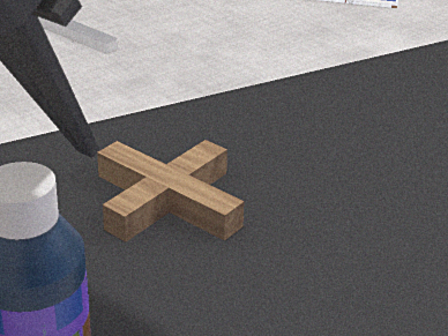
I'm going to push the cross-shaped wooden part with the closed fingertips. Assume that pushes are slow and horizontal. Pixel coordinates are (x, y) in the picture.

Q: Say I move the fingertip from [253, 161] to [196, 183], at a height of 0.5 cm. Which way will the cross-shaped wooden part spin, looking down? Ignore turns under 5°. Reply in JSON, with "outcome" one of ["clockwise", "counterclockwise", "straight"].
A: {"outcome": "counterclockwise"}
